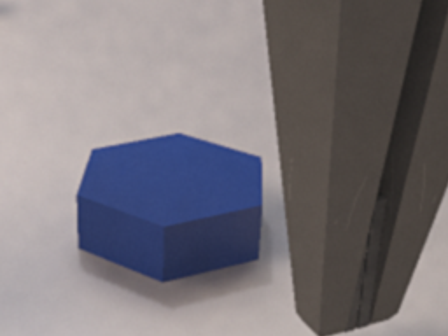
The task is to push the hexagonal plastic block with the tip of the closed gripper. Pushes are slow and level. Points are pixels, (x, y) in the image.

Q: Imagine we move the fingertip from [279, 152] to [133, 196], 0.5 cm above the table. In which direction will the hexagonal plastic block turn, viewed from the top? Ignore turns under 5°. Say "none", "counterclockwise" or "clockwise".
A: counterclockwise
